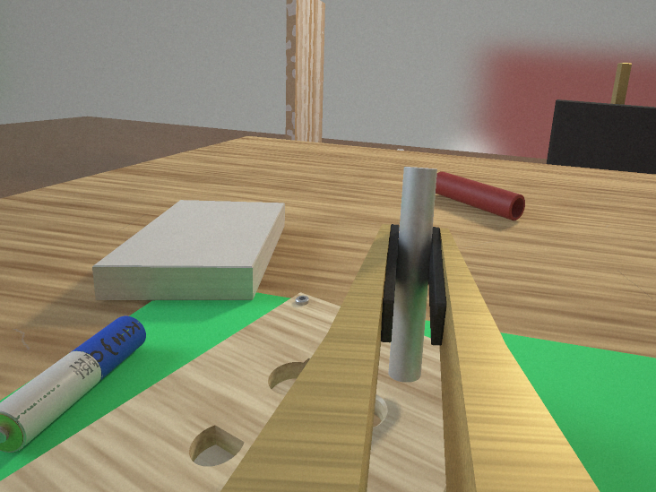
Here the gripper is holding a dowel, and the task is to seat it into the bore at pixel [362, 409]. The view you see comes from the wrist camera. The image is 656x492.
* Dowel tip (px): (404, 373)
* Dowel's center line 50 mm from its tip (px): (419, 187)
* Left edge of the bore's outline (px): (340, 408)
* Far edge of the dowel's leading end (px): (404, 365)
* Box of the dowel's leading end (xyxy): [388, 365, 420, 382]
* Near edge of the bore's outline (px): (360, 427)
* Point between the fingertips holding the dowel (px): (413, 242)
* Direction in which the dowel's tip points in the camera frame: [-0.08, 1.00, 0.04]
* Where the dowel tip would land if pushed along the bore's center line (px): (403, 393)
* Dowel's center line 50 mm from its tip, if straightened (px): (419, 193)

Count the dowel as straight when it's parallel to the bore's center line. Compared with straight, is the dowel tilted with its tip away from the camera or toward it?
It's tilted with its tip toward the camera.

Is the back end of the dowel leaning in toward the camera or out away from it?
away

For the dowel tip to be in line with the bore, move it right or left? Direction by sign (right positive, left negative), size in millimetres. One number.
-10.3

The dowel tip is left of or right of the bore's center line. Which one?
Right

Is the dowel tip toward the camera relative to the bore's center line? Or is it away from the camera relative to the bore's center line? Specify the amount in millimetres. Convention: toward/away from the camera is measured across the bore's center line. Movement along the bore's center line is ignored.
Away, 6.5 mm

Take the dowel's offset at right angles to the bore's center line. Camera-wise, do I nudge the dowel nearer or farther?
nearer
